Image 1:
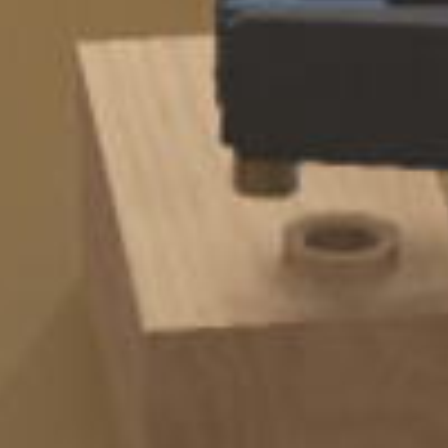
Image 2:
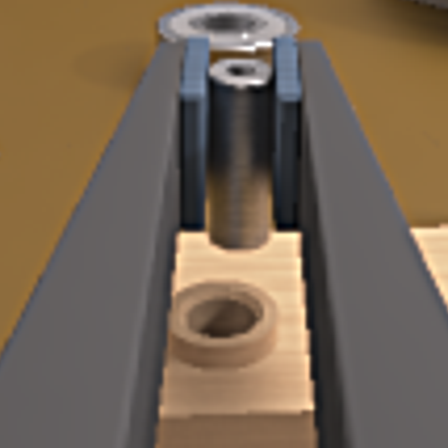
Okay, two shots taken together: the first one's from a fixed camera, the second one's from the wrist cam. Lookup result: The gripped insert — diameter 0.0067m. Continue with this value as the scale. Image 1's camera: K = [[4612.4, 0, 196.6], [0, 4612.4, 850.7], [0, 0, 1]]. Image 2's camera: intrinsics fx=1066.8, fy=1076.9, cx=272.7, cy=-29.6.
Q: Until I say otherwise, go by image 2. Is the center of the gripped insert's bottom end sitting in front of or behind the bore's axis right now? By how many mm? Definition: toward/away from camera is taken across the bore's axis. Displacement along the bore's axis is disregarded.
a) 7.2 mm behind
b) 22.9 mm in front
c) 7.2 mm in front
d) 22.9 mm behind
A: a
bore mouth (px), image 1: [341, 234]
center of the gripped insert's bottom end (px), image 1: [265, 185]
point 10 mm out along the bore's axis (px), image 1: [342, 139]
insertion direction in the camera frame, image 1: [0.01, 0.84, 0.54]
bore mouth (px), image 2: [221, 311]
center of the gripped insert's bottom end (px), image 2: [238, 234]
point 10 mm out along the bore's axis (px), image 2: [221, 222]
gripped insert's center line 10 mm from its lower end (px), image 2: [239, 149]
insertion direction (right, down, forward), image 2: [-0.02, 0.96, 0.27]
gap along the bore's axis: 4.6 mm
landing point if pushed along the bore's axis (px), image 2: [238, 273]
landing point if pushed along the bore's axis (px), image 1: [265, 228]
